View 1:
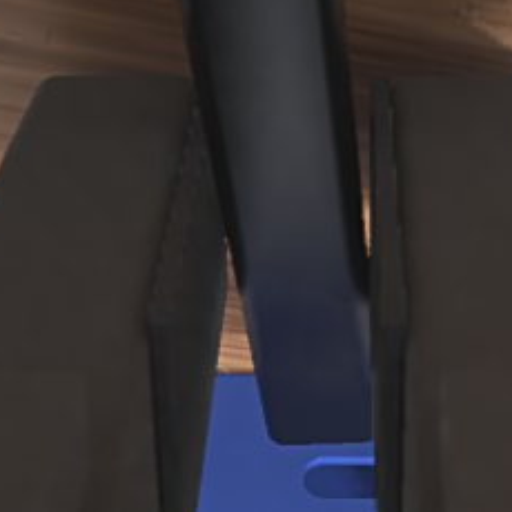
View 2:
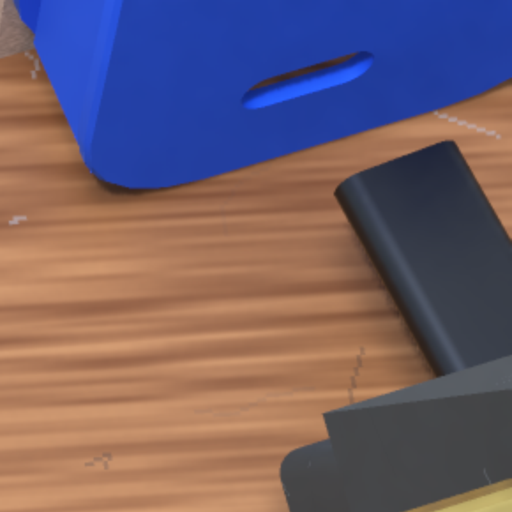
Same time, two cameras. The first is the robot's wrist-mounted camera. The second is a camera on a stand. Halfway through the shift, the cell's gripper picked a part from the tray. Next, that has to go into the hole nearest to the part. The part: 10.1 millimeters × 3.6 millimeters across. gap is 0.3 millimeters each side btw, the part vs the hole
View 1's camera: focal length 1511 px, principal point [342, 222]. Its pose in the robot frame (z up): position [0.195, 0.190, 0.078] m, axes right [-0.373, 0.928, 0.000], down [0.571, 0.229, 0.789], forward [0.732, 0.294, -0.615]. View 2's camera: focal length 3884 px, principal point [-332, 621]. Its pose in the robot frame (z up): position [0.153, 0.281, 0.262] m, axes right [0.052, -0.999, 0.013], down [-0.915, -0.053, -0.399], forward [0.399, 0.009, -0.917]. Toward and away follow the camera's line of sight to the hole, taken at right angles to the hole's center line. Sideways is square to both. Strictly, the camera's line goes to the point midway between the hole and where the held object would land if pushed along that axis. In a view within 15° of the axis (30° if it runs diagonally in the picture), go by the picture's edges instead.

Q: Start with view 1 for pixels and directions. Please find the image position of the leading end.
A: [324, 426]

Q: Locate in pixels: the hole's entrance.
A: [361, 477]

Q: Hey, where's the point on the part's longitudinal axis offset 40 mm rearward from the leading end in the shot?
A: [278, 116]

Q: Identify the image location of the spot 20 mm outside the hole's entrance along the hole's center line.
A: [363, 358]

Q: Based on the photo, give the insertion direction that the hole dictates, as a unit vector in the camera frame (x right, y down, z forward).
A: [0.00, 0.61, 0.79]

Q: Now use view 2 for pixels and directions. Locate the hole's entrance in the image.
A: [307, 80]

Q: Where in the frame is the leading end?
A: [395, 169]

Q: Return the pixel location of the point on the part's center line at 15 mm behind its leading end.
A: [488, 335]

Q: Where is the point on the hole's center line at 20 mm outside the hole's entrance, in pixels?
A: [413, 303]

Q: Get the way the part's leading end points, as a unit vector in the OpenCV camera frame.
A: [-0.39, -0.85, 0.36]

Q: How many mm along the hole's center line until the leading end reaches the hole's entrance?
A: 9 mm

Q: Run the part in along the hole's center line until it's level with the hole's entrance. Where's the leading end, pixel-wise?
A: [347, 69]

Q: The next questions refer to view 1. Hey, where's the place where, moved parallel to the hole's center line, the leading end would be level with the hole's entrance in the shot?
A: [325, 476]

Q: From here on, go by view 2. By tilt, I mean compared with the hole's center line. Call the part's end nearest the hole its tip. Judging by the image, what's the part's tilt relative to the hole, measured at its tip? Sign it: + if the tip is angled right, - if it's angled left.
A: -4°

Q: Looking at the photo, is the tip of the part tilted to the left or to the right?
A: To the left.

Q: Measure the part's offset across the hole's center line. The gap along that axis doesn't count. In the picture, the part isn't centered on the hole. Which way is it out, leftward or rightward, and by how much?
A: Rightward, 3 mm

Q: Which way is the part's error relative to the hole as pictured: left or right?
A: Right

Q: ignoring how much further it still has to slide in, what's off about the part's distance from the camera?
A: it's too far

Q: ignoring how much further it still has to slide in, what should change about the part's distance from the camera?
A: make it closer

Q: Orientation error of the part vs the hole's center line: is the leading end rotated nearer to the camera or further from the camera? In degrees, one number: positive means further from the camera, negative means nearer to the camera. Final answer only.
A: -2

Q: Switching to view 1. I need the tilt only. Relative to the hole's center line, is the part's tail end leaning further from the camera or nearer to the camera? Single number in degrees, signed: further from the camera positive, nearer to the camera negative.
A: 0
